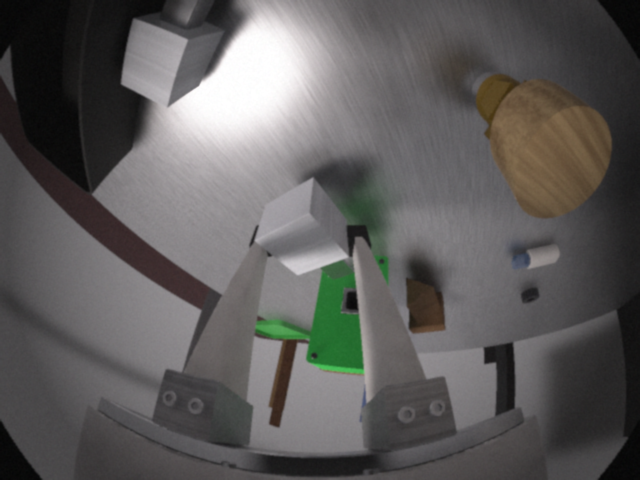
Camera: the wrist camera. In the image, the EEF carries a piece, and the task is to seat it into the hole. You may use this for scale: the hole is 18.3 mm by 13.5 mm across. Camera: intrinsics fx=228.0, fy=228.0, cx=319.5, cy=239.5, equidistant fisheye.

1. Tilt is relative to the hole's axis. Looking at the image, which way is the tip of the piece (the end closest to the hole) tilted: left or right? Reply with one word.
right
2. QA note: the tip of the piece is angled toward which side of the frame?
Right
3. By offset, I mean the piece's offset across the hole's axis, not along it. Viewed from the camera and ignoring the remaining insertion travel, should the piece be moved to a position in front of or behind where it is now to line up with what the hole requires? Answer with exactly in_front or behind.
in_front
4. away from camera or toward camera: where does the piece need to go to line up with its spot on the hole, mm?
toward camera, 9.5 mm
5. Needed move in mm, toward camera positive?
9.5 mm
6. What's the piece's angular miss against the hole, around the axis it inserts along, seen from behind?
9 degrees counterclockwise
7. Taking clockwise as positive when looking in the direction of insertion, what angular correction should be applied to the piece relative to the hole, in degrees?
9°
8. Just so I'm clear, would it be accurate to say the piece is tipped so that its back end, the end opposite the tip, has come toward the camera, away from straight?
No
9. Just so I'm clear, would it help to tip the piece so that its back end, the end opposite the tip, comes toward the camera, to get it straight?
Yes
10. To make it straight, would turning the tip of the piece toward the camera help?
No
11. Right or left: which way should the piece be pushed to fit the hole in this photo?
It should be pushed to the right.
